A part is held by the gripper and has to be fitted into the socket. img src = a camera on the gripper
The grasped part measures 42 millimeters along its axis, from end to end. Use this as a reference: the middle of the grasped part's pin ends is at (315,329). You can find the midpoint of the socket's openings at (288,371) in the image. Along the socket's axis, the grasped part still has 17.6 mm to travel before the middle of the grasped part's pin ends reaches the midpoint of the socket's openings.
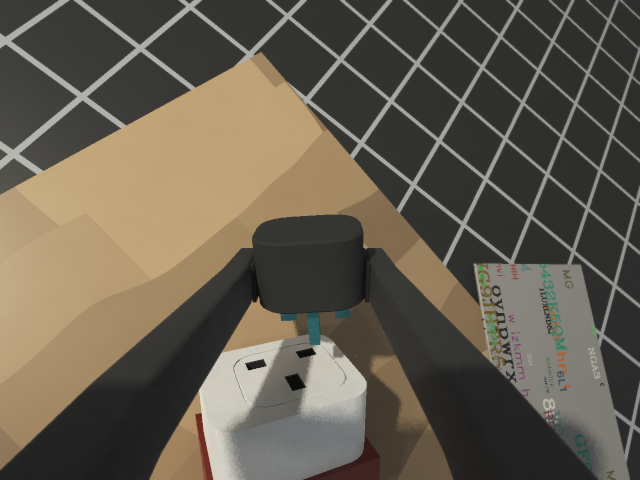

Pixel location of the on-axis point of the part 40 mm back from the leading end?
(308,231)

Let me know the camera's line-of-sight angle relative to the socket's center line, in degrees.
55 degrees

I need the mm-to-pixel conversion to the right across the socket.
2.5

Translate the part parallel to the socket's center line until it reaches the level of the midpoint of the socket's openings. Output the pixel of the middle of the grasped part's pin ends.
(315,368)

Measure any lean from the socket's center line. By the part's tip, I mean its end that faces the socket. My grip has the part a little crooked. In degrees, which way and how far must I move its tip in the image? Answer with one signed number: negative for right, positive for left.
4°

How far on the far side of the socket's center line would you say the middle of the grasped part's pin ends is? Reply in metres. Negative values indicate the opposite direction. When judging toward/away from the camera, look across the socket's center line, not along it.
0.001

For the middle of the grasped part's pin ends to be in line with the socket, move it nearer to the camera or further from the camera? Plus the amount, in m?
Nearer, 0.001 m

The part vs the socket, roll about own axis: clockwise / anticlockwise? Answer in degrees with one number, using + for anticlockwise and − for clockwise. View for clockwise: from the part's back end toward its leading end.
-23

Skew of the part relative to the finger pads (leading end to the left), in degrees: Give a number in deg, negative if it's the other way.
-4
